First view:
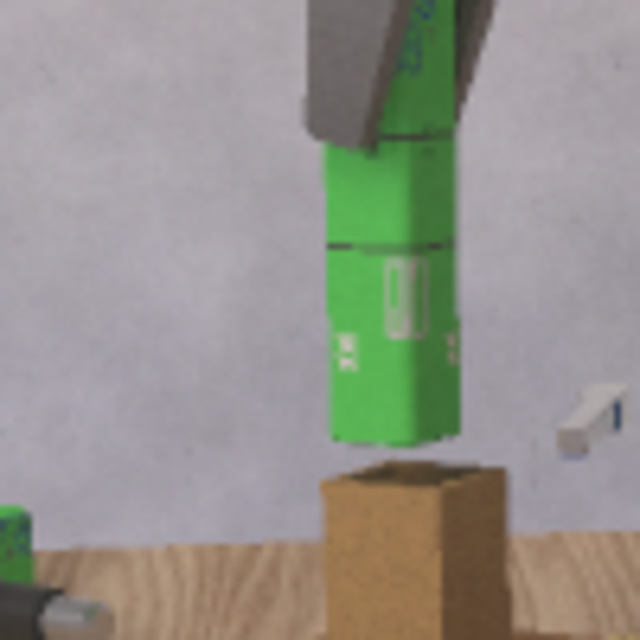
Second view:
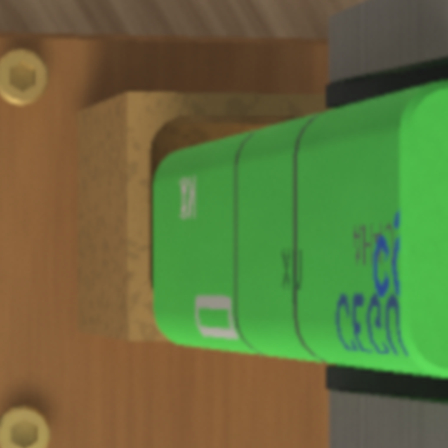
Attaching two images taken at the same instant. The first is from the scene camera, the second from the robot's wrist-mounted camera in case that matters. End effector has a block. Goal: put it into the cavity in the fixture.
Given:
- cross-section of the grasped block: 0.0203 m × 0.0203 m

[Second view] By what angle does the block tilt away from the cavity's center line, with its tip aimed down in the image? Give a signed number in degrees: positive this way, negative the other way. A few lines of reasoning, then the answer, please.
Tip at x=248, y=247
50 mm back along its center line: x=386, y=239
If it were straight, that would be at x=380, y=243
The difference has a component of 4.7 px up in the image
At about 11.94 px/mm, that's 4.7 / 11.94 = 0.4 mm
Its rear end leans asin(0.4 / 50) = 0° that way
Final answer: 0

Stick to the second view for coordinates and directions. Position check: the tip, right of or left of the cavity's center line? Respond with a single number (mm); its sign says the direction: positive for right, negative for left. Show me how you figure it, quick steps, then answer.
Tip at x=248, y=247, cavity at x=249, y=216
Gap along the axis ≈ 7.7 mm
Pushed straight in, it lands at x=232, y=248
Its miss has a component of 16.4 px left
Scale that way ≈ 9.1 px/mm
Offset = 16.4 / 9.1 = 1.8 mm
Final answer: -1.8

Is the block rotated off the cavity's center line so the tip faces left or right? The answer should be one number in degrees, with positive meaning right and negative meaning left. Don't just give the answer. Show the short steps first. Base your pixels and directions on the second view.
Tip at x=248, y=247
50 mm back along its center line: x=386, y=239
If it were straight, that would be at x=380, y=243
The difference has a component of 6.5 px right
At about 11.48 px/mm, that's 6.5 / 11.48 = 0.6 mm
Its rear end leans asin(0.6 / 50) = 1° that way, so its tip points left
Final answer: -1

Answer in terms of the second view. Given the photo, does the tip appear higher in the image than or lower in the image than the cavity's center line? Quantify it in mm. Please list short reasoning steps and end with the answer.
Tip at x=248, y=247, cavity at x=249, y=216
Gap along the axis ≈ 7.7 mm
Pushed straight in, it lands at x=232, y=248
Its miss has a component of 31.7 px down in the image
Scale that way ≈ 9.32 px/mm
Offset = 31.7 / 9.32 = 3.4 mm
Final answer: 3.4 mm lower
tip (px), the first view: x=396, y=437
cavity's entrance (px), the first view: x=414, y=474
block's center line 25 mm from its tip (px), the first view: x=393, y=309
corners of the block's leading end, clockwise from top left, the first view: x=327, y=441, x=381, y=426, x=464, y=433, x=412, y=448
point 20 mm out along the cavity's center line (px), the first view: x=411, y=373
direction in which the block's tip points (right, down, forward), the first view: [0.00, 0.98, 0.20]
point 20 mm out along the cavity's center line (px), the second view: x=293, y=212
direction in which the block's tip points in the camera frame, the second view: [-0.26, 0.00, 0.96]
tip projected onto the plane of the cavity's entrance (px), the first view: x=397, y=476
